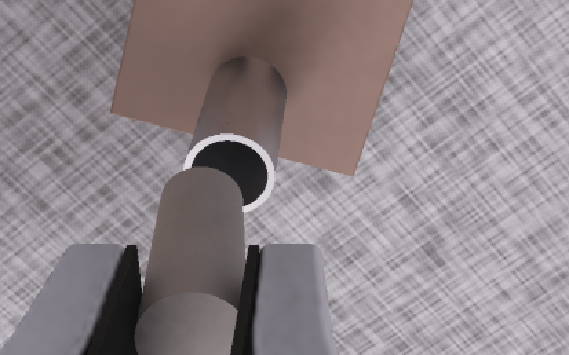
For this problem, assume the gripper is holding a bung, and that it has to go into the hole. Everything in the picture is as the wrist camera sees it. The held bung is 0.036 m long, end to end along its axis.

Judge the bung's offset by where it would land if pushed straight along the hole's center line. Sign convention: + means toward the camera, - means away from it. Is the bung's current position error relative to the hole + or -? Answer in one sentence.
The error is +.
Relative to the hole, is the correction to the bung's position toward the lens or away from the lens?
Away from the lens
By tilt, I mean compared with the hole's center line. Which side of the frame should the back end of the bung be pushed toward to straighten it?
Left
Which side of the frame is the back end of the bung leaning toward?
Right
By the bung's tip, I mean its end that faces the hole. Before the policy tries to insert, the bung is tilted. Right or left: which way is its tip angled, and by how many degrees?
Left, 5 degrees
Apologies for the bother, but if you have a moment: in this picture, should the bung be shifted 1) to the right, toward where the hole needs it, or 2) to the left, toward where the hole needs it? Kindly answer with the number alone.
1
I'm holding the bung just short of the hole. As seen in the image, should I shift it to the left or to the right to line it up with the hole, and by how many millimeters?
To the right, 4 mm
